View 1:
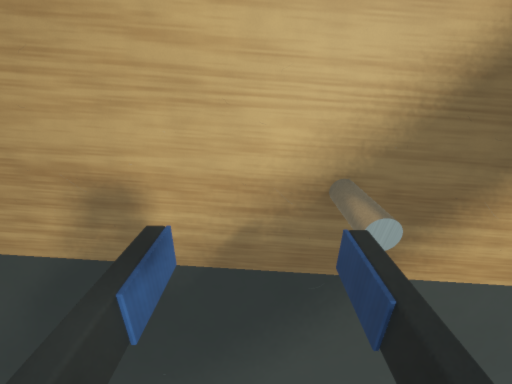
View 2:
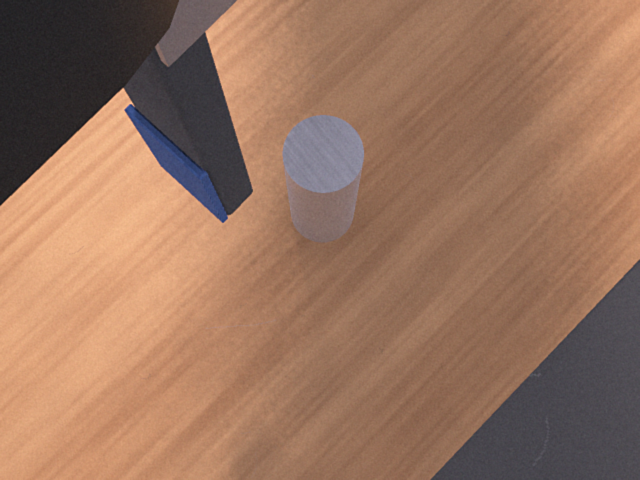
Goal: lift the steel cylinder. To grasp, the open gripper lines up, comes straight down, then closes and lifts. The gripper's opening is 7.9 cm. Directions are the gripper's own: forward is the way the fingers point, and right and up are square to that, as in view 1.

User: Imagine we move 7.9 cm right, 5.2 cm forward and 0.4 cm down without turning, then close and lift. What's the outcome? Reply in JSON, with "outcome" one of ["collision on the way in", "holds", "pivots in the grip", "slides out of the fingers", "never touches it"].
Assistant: {"outcome": "holds"}

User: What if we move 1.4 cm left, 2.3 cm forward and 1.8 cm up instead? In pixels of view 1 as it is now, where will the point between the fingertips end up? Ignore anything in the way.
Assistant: (231, 193)

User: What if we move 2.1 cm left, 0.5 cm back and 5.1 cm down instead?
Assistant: (215, 328)

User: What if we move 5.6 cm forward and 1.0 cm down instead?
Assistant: (257, 211)

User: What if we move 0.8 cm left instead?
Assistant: (240, 246)
